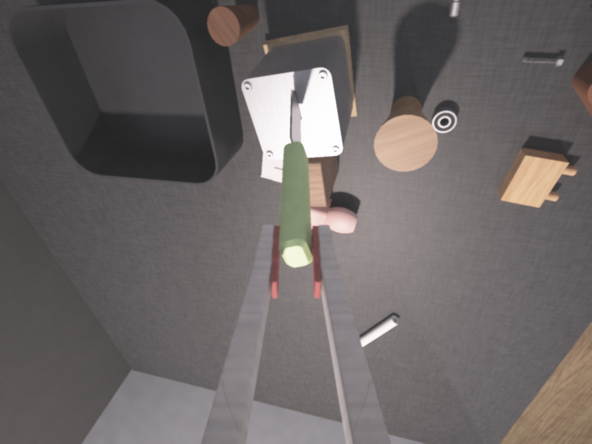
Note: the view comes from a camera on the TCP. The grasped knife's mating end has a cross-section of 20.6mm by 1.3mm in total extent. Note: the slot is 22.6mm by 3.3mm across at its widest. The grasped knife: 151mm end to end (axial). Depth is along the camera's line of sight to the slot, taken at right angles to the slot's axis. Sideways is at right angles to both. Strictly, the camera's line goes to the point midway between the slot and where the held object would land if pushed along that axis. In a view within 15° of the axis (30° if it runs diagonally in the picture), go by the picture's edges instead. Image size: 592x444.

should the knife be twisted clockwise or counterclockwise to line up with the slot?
clockwise
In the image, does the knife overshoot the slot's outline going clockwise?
No.
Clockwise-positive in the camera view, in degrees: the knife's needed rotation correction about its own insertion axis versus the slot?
4°
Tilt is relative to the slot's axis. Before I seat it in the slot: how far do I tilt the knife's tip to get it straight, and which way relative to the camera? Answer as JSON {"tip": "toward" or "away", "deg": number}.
{"tip": "toward", "deg": 7}
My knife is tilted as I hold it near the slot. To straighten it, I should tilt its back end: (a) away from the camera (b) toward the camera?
a
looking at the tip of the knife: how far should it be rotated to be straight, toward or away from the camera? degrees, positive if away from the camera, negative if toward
-7°
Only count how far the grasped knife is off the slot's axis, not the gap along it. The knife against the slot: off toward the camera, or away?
toward the camera
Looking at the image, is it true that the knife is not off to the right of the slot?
Yes
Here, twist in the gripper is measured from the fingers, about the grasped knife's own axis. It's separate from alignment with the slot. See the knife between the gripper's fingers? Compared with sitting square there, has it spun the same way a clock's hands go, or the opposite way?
It has spun the opposite way to a clock's hands, by 17°.
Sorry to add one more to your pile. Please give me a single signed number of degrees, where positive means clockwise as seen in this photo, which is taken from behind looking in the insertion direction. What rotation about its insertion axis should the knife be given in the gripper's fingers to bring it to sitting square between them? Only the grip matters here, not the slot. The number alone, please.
17
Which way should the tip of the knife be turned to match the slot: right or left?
Right
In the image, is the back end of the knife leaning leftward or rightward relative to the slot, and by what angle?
Rightward, 12°
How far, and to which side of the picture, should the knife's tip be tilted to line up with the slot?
12° to the right
